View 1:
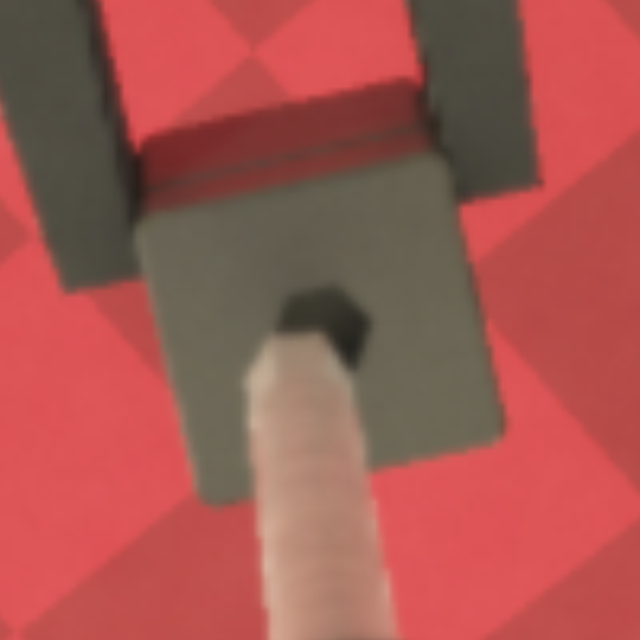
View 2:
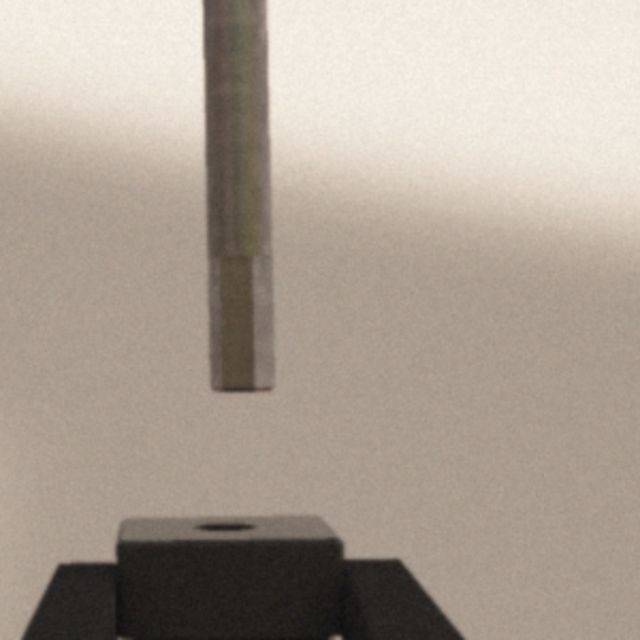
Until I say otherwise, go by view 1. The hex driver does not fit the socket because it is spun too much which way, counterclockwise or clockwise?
clockwise
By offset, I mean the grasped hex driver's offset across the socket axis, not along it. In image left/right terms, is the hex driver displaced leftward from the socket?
Yes
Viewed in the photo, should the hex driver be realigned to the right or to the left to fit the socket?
Right
